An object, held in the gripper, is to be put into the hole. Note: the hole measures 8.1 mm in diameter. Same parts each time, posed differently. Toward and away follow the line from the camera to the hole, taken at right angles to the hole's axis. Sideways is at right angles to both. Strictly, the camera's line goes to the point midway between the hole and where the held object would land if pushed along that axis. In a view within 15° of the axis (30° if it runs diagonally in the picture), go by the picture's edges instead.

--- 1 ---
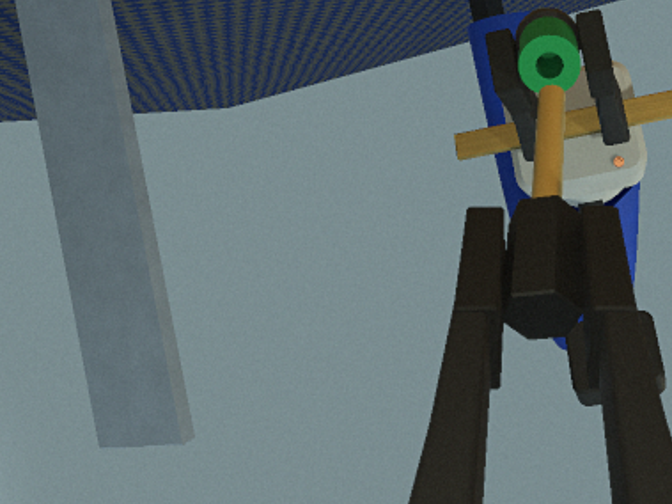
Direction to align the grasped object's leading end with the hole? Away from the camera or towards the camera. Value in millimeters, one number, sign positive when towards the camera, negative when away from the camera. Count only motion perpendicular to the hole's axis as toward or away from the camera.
4
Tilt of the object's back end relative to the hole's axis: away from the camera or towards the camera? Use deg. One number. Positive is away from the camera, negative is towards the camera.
18

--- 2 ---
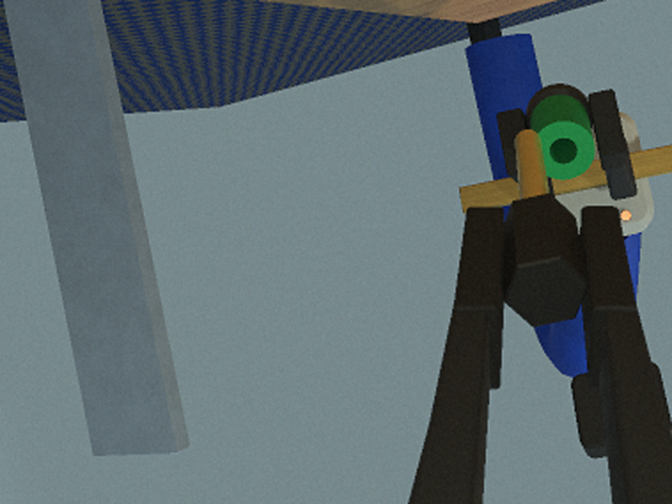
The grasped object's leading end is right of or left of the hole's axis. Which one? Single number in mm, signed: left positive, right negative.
10
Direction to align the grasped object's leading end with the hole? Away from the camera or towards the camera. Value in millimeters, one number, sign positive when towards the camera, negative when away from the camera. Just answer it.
-4
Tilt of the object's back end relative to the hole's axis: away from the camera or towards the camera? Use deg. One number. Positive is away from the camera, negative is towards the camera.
2

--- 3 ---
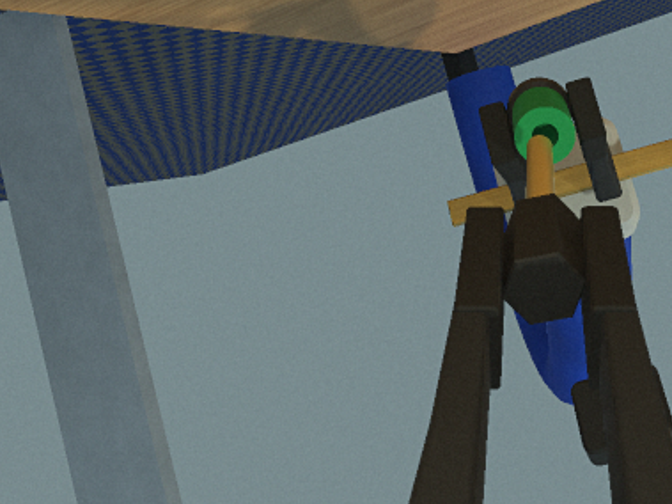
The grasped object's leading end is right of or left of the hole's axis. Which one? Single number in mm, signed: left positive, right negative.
2
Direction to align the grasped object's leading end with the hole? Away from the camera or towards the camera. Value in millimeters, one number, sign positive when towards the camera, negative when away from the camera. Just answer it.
0
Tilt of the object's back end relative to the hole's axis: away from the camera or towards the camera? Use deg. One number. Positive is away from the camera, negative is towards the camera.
3

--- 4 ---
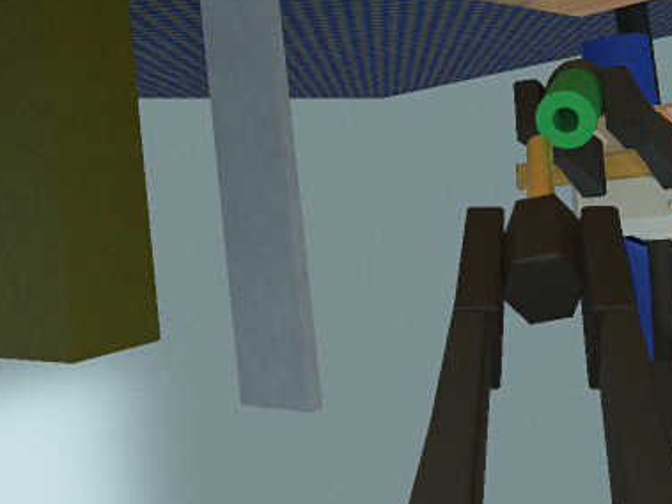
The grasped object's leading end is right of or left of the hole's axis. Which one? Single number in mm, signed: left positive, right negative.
3
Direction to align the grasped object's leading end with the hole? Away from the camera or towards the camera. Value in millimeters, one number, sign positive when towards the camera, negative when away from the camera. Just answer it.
6

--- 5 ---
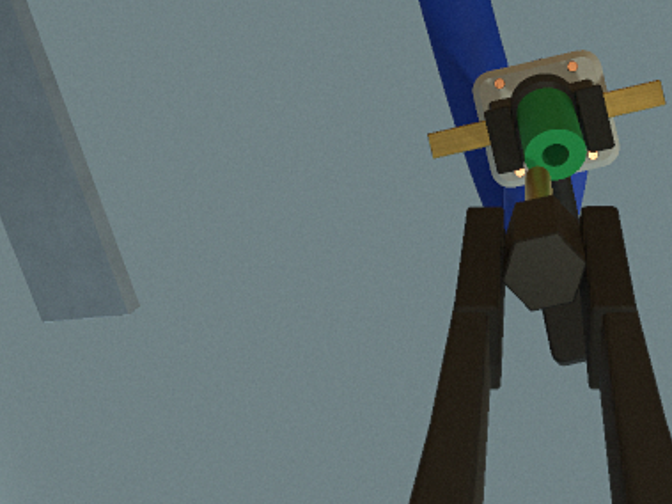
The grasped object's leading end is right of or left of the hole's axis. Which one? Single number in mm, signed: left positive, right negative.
6
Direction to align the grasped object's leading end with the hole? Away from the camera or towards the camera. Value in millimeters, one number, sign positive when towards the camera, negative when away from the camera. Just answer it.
3
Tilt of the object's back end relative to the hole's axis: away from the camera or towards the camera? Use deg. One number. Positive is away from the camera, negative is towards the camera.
-24

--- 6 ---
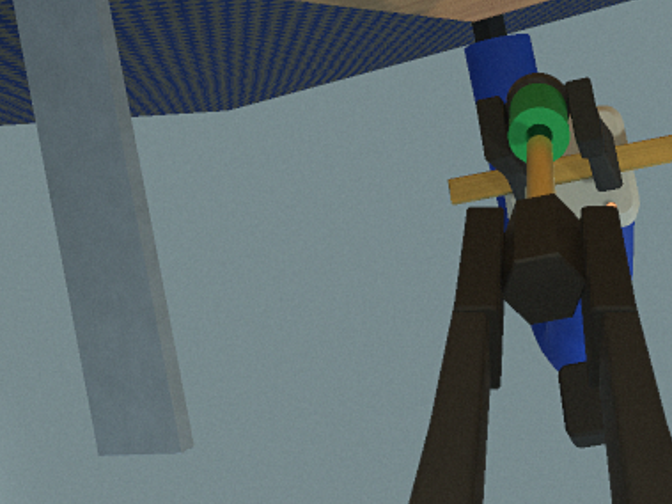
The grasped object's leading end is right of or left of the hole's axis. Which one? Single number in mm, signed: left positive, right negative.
0
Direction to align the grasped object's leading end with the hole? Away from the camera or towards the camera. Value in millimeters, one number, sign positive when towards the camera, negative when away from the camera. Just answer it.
0
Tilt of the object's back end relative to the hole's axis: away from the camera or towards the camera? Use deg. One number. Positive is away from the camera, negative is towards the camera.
0
